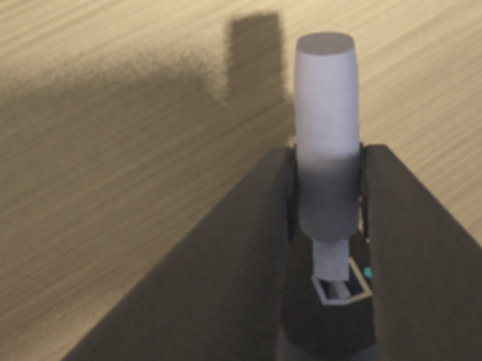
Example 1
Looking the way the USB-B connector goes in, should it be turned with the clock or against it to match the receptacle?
Against it

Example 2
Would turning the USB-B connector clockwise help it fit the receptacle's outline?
No.

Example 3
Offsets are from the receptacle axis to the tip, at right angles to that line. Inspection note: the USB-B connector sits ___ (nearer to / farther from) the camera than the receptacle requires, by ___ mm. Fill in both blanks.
Farther from, 4.1 mm

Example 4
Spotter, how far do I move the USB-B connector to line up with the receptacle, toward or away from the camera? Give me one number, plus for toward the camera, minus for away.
+4.1 mm

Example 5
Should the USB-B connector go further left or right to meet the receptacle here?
right
